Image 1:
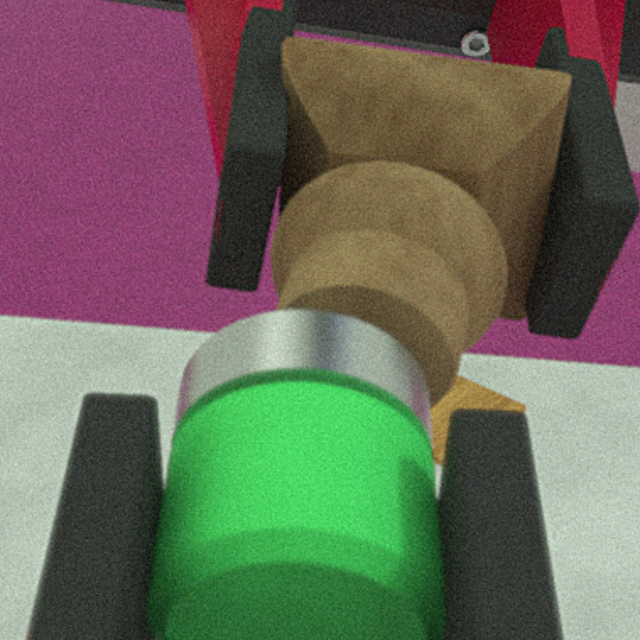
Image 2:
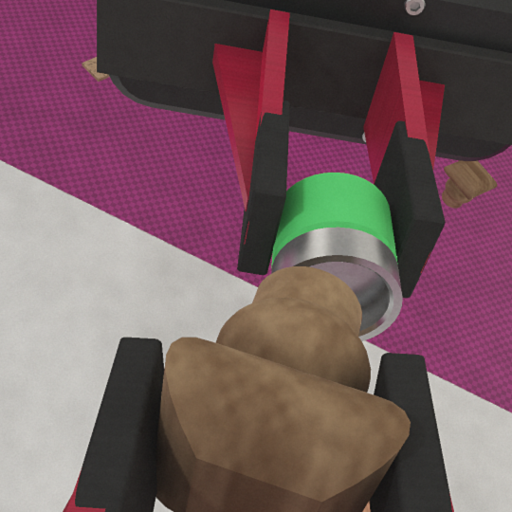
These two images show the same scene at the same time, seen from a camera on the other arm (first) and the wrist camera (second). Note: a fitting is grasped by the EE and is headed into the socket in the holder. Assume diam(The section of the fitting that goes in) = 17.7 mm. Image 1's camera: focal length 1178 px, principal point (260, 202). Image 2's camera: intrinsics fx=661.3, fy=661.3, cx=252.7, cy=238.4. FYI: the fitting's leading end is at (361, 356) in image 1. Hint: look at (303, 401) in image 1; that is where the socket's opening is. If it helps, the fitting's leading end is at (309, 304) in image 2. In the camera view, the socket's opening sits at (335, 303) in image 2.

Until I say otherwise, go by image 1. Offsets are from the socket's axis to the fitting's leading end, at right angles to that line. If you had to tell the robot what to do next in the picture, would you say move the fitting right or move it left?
I'd say move it left.

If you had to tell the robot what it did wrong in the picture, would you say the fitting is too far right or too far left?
I'd say it's too far right.

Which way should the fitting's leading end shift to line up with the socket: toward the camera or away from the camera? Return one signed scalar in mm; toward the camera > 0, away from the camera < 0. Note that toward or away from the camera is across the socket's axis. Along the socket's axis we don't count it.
-2.2

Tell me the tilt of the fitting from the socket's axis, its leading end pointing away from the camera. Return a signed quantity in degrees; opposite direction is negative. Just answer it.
-1

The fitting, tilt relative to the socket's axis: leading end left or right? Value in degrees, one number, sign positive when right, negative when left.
-12

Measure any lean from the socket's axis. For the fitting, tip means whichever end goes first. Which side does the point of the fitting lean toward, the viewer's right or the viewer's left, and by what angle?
The viewer's left, 12°
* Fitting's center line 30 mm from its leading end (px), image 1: (413, 174)
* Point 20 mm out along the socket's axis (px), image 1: (308, 259)
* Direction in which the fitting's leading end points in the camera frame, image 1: [-0.26, 0.58, -0.77]
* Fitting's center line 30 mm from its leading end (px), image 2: (261, 464)
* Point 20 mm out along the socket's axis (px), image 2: (339, 402)
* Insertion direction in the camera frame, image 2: [0.06, -0.67, 0.74]
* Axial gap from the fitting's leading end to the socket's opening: 3.6 mm
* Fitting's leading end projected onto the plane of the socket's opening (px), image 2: (309, 288)
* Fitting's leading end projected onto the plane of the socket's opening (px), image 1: (361, 385)

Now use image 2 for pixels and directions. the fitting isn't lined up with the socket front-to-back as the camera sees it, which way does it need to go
back, away from the camera

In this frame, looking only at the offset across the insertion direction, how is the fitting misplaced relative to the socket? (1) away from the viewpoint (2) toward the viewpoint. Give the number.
2
